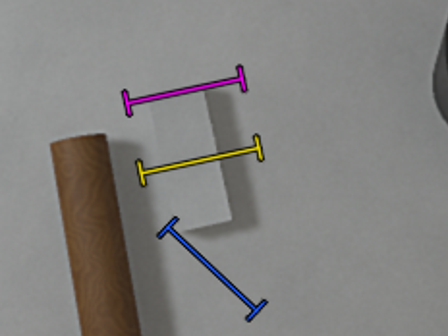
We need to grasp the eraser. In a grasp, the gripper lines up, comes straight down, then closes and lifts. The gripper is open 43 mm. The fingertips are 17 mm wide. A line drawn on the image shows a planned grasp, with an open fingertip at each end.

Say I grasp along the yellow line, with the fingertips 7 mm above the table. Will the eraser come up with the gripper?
Yes.
